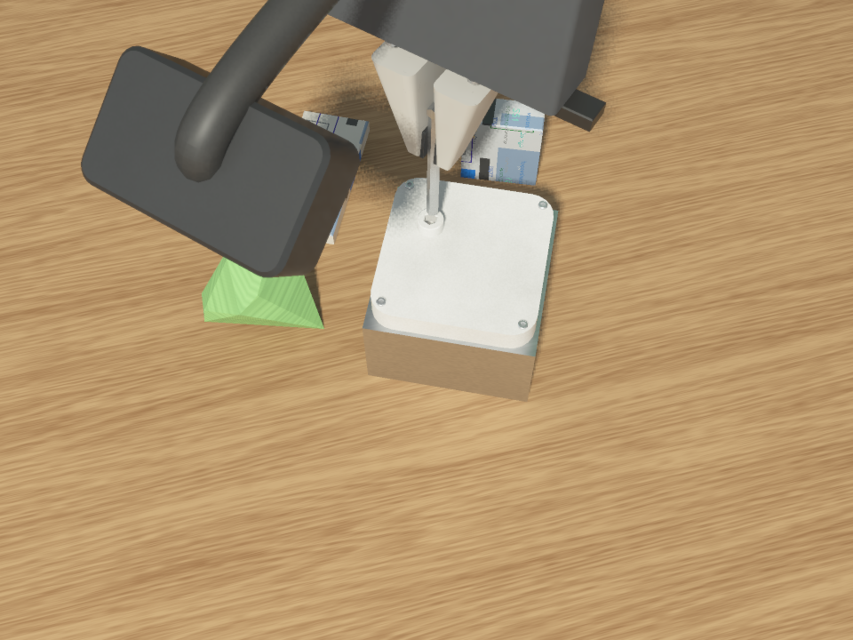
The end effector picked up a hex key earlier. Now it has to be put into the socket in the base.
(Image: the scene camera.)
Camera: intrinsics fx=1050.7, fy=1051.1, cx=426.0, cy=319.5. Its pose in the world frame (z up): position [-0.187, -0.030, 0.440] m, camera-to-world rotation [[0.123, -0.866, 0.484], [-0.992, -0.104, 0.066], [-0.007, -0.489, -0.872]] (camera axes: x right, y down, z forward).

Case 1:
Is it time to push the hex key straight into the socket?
Not yet. Tilt the hex key's top 3 degrees toward the camera, pivoting on its lower end. Roll it 20 degrees counterclockwise, as seen from its top. Shift the hex key 0.08 cm left. Then slide it straight in.

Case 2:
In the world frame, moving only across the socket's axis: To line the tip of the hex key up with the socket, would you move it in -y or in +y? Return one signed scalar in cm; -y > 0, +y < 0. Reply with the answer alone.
-0.08

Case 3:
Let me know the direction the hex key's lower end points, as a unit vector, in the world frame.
[-0.06, 0.01, -1.00]

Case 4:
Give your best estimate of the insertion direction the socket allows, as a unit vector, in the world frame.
[0.00, 0.00, -1.00]
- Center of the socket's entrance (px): (430,218)
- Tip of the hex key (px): (432,212)
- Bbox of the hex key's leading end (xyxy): [426, 208, 437, 216]
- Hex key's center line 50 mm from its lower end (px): (434,132)
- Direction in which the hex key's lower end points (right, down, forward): [-0.01, 0.53, 0.85]
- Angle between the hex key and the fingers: 4 degrees
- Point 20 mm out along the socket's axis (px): (430,191)

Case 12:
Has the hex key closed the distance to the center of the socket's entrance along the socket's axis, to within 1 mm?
No
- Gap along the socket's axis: 0.49 cm
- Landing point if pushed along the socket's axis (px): (432,218)
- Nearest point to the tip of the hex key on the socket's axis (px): (430,211)
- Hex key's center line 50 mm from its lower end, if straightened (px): (431,137)
